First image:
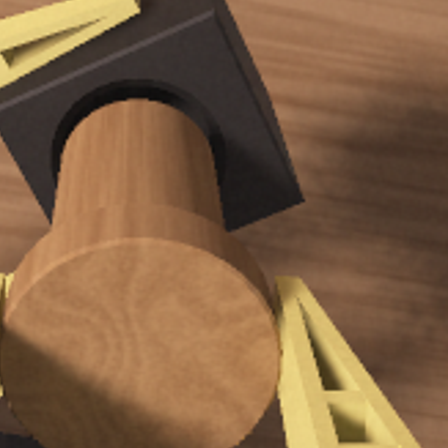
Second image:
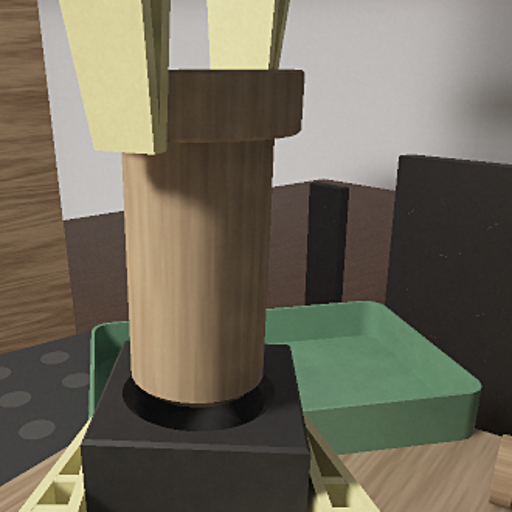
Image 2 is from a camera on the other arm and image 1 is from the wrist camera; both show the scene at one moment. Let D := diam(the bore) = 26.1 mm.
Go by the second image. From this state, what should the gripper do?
It's lined up and straight, so slide it straight in.
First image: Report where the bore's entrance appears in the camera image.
[138, 160]
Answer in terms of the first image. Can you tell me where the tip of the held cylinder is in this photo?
[137, 165]
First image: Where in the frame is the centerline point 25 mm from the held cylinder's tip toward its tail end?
[138, 238]
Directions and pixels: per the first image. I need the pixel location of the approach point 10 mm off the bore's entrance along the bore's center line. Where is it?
[138, 186]
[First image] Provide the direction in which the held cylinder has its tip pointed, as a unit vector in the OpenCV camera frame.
[0.00, -0.36, 0.93]
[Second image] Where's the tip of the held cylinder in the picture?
[197, 378]
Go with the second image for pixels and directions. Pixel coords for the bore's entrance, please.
[198, 388]
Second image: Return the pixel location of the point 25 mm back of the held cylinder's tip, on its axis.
[197, 255]
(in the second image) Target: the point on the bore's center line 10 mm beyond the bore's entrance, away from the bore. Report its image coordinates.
[198, 343]
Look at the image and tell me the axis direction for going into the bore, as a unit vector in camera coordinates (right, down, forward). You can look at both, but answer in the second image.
[0.00, 0.93, 0.38]
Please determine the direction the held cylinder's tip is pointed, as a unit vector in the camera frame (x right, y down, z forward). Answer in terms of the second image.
[0.00, 0.93, 0.38]
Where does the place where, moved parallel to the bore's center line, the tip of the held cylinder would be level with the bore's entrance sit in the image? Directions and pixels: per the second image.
[197, 389]
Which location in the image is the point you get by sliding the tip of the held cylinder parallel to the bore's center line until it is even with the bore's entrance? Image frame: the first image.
[137, 159]
